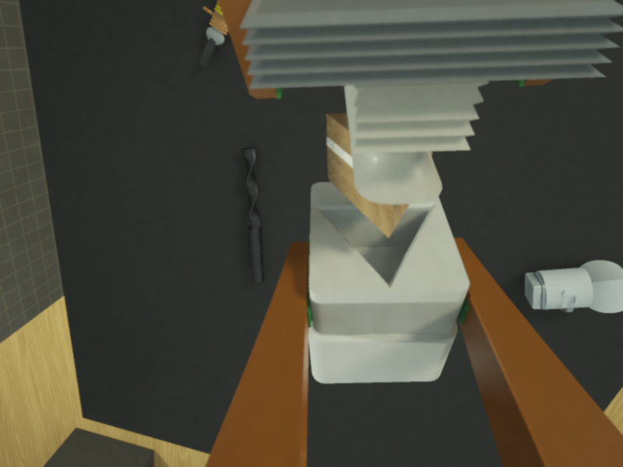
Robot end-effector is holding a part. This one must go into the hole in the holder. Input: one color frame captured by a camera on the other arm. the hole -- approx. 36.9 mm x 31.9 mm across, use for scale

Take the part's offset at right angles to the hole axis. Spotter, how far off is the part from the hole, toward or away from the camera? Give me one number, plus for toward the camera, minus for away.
-2 mm
